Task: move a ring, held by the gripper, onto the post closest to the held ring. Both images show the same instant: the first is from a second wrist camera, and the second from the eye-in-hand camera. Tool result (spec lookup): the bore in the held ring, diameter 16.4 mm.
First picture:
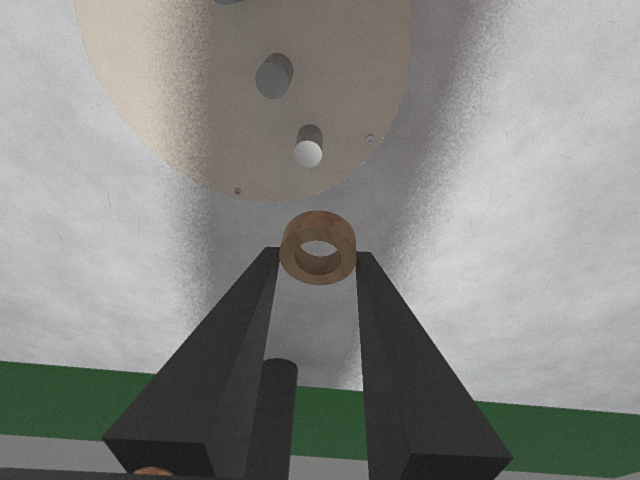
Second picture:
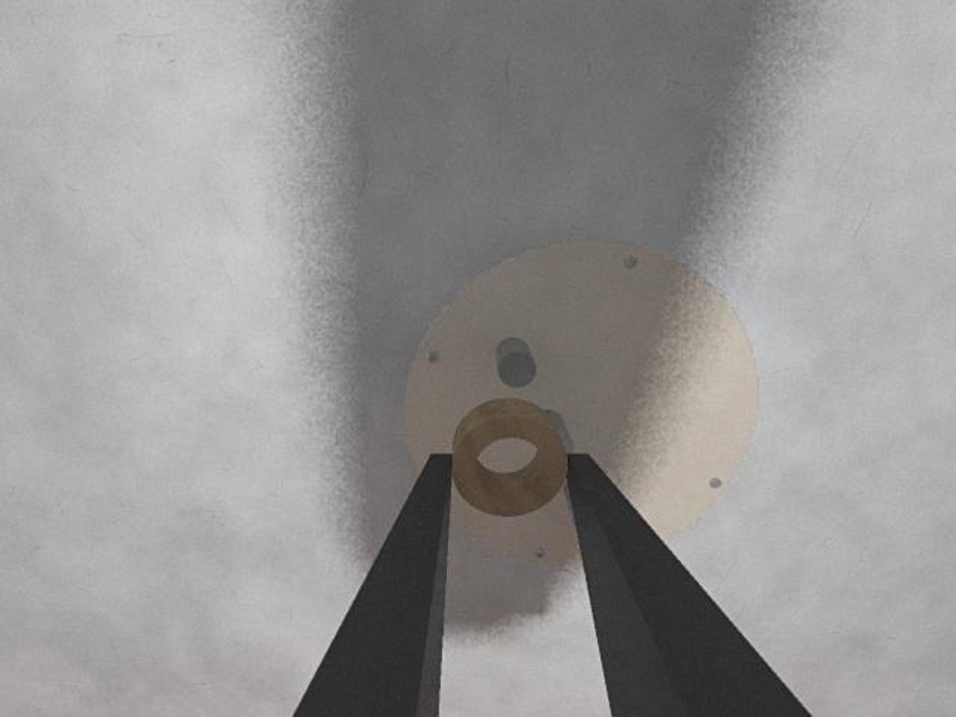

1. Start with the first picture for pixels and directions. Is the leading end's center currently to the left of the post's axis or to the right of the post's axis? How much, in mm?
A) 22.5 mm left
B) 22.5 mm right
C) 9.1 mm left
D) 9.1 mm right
D

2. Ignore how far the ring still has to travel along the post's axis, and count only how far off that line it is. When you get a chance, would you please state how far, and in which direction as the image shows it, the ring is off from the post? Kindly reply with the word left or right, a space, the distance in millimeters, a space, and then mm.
right 9.1 mm

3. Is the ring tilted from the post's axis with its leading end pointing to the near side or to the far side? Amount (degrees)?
3° to the far side

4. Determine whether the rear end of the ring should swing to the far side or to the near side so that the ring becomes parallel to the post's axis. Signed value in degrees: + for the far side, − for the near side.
3

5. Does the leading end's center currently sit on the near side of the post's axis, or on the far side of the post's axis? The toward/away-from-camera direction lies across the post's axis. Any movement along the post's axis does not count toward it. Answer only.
far side
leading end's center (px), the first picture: (319,240)
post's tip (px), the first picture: (307,154)
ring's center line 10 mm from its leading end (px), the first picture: (317,257)
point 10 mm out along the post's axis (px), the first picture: (306,163)
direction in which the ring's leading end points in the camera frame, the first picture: [0.06, -0.62, 0.78]
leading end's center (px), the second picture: (505,445)
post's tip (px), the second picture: (517,369)
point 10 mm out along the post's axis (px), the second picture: (519,378)
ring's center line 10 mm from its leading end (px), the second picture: (509,467)
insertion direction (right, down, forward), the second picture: [0.00, -0.29, 0.96]
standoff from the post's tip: 67.9 mm
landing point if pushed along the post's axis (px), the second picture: (495,365)
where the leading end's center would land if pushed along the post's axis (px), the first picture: (323,158)

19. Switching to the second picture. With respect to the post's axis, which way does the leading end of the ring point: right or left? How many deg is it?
1° left
